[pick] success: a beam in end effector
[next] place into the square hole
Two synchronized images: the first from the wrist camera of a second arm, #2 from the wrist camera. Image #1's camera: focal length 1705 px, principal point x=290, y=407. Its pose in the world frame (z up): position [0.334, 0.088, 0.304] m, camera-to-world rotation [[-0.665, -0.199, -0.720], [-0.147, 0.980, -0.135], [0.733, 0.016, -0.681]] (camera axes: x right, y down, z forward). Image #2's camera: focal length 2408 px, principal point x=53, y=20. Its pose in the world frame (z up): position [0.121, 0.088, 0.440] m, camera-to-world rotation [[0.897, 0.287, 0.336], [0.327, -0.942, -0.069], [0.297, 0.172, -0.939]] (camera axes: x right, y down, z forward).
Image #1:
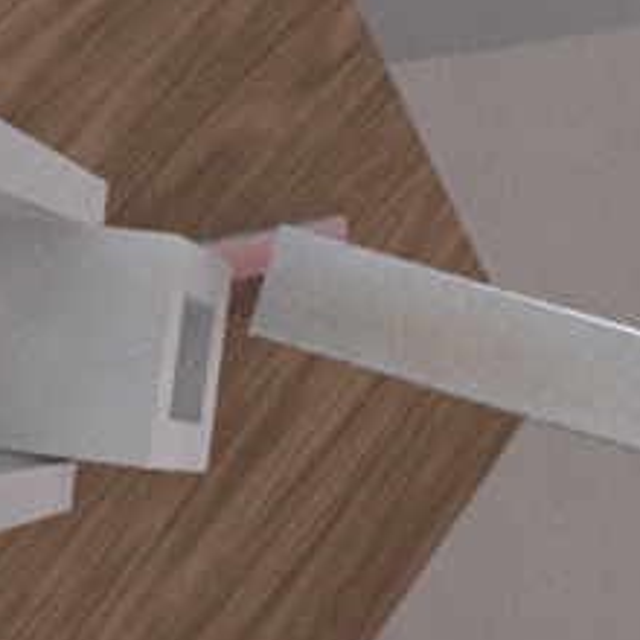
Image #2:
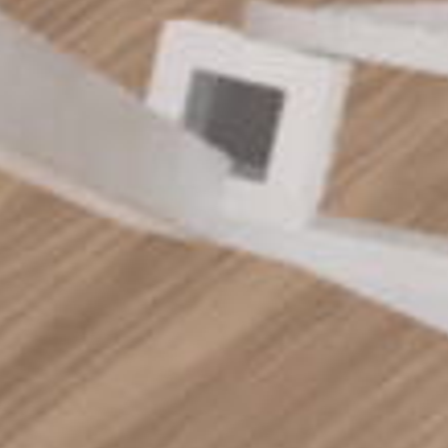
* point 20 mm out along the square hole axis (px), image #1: x=417, y=386
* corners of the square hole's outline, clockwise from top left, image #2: x=193, y=66, x=287, y=89, x=264, y=184, x=170, y=161
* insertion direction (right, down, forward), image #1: [-0.97, -0.12, 0.20]
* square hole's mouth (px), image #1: x=193, y=360
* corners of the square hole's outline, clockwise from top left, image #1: x=185, y=291, x=215, y=306, x=200, y=424, x=168, y=418

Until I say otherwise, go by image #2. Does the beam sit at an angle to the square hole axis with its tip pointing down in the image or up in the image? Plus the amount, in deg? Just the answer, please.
down, 11°

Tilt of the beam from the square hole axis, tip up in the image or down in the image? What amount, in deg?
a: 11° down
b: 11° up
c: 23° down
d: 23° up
a

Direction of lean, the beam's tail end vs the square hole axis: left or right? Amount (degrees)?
left, 5°

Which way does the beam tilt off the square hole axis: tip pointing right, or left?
right
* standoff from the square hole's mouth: 5.3 mm
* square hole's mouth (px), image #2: x=228, y=125
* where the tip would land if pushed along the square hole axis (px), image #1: x=212, y=275

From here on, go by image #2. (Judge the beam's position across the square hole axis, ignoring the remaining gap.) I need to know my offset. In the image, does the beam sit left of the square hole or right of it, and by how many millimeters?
Left of it, 4.6 mm

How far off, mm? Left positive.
4.6 mm
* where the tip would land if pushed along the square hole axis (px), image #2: x=187, y=188
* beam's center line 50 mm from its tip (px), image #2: x=41, y=116
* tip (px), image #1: x=269, y=281
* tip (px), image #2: x=180, y=191

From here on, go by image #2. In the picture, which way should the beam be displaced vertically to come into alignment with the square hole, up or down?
Up

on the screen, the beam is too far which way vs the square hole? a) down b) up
a
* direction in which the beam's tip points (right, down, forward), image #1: [-0.95, -0.29, 0.07]
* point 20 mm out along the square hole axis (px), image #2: x=200, y=133

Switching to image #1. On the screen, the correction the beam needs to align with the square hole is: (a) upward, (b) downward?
(b) downward

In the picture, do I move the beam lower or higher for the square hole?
Move it lower in the picture.

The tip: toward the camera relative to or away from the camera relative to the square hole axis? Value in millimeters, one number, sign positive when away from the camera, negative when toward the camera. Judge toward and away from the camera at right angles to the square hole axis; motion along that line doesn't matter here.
3.5

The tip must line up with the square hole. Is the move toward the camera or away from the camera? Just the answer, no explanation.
toward
